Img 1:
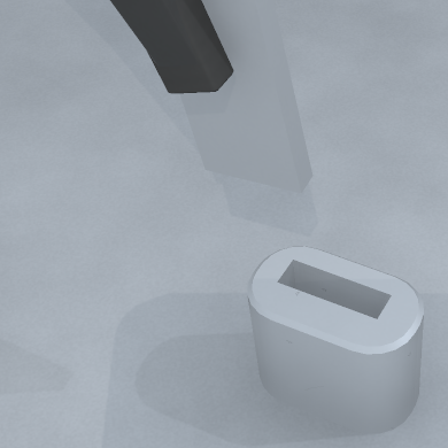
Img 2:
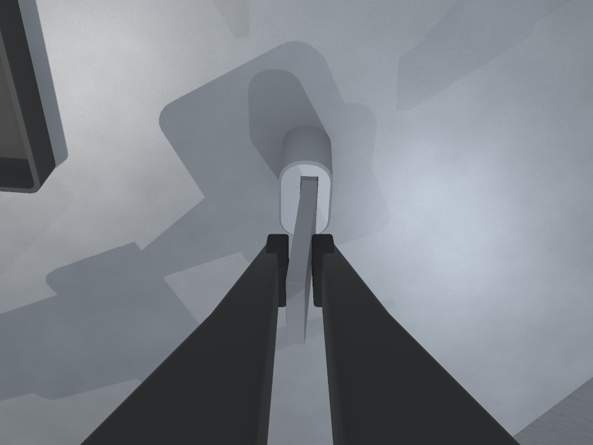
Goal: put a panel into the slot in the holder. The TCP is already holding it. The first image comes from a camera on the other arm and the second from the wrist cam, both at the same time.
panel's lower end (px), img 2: [309, 207]
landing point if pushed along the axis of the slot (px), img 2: [310, 168]
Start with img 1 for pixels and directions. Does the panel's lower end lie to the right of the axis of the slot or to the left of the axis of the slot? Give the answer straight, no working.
left
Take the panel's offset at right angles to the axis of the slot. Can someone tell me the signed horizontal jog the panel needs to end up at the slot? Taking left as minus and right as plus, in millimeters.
+13 mm
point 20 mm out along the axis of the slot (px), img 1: [331, 223]
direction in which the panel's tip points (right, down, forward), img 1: [0.09, 0.61, 0.79]
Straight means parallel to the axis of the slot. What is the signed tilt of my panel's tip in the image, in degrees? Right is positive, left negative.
7°
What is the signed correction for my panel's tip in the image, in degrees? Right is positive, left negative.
-7°
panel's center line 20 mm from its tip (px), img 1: [236, 94]
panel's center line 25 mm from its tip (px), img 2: [304, 245]
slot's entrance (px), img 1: [334, 288]
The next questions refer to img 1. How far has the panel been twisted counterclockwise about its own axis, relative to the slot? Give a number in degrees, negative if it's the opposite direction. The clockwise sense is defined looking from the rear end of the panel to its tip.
1
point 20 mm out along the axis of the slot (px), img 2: [308, 229]
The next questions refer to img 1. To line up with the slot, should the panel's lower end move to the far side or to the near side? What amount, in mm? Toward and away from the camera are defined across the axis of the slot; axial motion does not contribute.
8 mm to the near side
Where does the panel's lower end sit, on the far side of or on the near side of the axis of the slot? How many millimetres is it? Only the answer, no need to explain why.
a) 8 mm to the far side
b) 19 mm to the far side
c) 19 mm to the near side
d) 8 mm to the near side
a
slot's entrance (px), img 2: [308, 200]
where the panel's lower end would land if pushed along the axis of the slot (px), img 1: [269, 264]
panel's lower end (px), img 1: [258, 173]
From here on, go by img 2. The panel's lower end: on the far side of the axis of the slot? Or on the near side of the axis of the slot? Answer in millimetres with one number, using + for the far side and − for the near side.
-16
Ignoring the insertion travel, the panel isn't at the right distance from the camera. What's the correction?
Move it farther from the camera.
